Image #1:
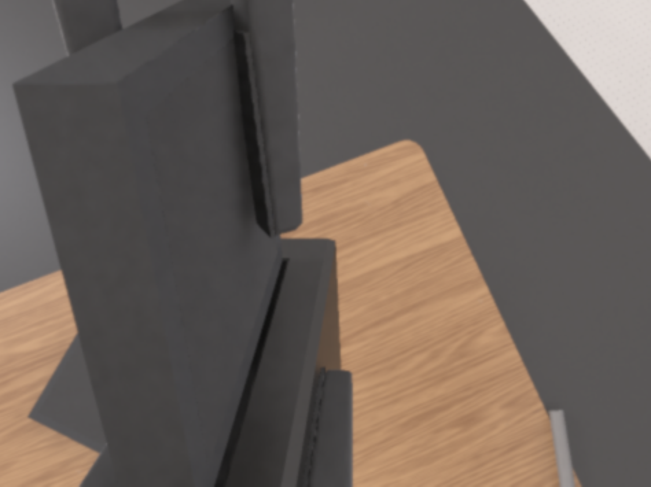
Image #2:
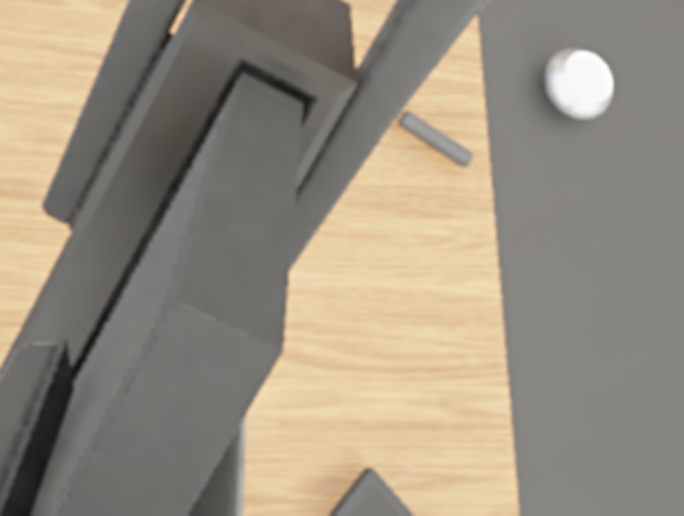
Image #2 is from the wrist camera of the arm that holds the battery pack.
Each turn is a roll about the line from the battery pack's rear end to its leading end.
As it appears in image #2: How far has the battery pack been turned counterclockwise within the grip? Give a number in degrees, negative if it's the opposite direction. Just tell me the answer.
-30
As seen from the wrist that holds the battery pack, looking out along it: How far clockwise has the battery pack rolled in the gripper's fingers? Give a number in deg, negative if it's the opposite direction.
30
